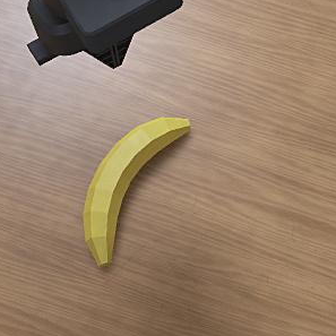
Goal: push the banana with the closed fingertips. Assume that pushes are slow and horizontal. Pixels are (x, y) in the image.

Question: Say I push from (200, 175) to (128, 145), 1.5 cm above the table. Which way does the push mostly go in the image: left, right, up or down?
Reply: left

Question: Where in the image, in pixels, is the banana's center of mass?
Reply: (122, 177)

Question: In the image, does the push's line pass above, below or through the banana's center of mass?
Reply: Above it

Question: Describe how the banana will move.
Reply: It slides, and turns counterclockwise by about 25° (seen from above).
